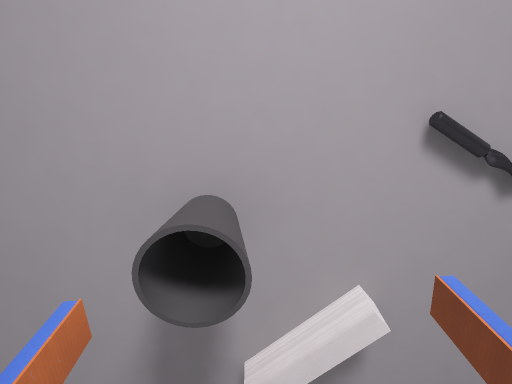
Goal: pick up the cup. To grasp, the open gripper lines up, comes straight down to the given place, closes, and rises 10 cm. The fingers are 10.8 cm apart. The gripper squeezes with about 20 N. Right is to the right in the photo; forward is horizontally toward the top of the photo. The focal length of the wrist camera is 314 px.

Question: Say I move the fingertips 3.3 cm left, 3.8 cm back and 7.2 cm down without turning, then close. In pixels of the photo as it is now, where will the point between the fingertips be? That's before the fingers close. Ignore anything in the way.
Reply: (196, 280)

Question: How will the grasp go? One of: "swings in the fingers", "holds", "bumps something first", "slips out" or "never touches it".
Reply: holds
